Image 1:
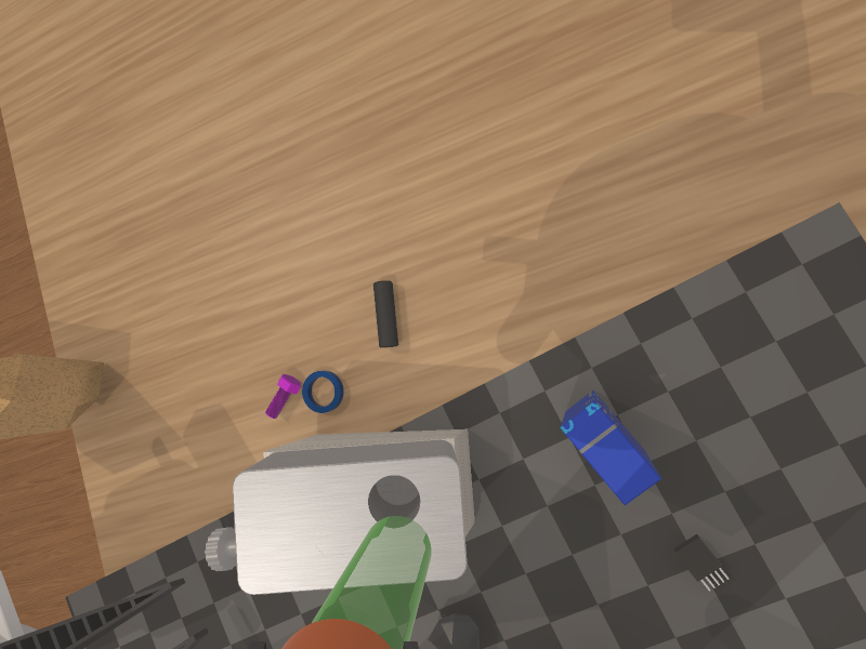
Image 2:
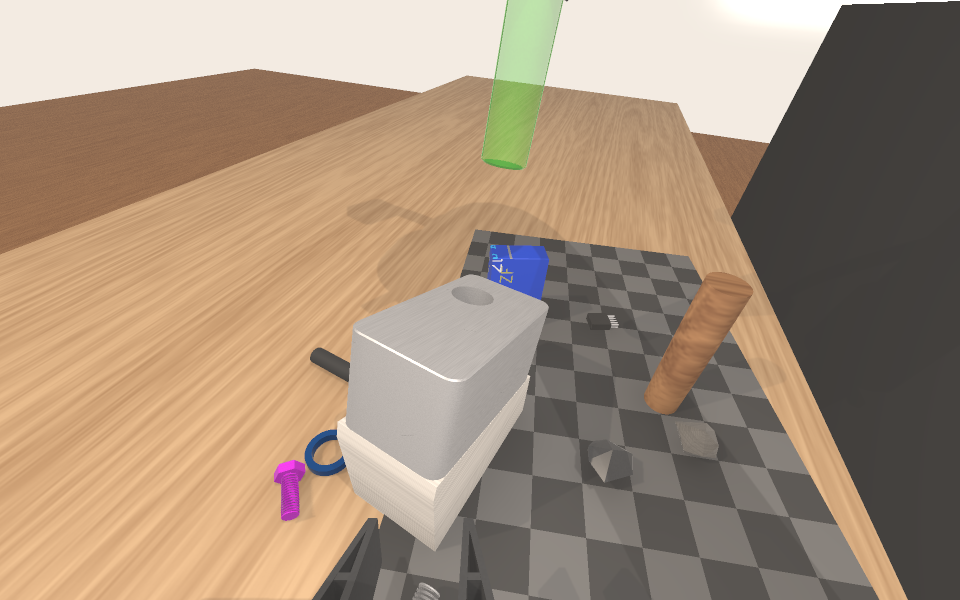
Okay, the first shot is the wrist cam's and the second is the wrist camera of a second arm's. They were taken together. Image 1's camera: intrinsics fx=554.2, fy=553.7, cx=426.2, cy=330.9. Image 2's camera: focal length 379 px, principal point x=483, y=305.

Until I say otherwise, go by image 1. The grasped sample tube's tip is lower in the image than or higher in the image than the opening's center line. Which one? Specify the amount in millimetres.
1.7 mm higher

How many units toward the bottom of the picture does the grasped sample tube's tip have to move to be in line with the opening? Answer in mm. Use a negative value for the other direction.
+1.7

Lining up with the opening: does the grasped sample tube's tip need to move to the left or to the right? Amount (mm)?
4.7 mm left

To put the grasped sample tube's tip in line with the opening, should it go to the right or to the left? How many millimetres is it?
4.7 mm left

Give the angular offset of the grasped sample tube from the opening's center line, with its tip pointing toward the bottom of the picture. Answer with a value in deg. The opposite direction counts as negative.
-2

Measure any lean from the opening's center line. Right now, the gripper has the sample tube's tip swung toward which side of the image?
Right

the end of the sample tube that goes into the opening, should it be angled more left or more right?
left
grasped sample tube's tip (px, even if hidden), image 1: x=397, y=549
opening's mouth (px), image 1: x=394, y=501
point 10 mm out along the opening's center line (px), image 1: x=392, y=508
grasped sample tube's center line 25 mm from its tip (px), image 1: x=382, y=585
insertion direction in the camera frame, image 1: [0.00, 0.05, 1.00]
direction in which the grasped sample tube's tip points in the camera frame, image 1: [0.11, 0.02, 0.99]
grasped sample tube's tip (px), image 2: x=503, y=164
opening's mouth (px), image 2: x=472, y=295
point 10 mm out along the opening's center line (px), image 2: x=476, y=276
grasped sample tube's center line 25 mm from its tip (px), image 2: x=515, y=100
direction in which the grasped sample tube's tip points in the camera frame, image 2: [-0.17, 0.84, 0.51]
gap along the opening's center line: 61.9 mm
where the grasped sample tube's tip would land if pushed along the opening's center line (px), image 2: x=475, y=292
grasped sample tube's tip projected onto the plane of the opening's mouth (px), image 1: x=405, y=497

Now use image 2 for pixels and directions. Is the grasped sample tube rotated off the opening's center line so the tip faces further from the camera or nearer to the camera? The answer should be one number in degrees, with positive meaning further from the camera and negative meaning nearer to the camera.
+6

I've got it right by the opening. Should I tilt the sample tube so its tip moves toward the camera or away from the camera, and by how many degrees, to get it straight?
Tip toward the camera, 6°

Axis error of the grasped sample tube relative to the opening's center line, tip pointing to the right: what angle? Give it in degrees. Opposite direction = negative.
+2
